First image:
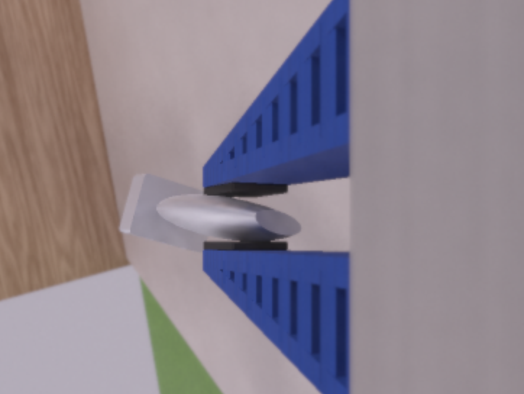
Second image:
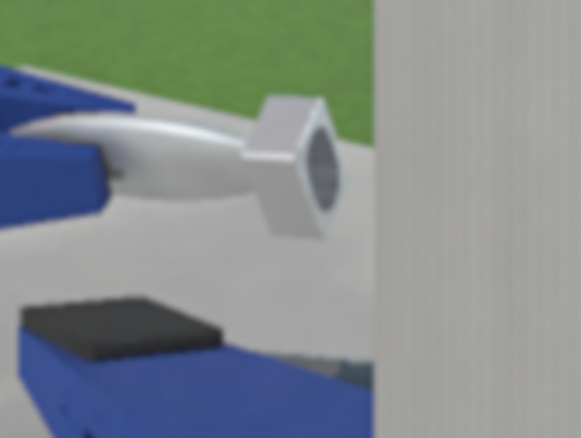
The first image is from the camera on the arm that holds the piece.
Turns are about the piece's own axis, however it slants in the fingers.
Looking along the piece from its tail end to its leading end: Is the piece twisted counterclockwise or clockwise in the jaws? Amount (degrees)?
15 degrees clockwise
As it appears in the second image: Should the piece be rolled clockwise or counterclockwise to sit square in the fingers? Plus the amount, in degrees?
15 degrees clockwise
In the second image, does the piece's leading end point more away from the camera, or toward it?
Toward
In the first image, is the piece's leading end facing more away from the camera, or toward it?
Away
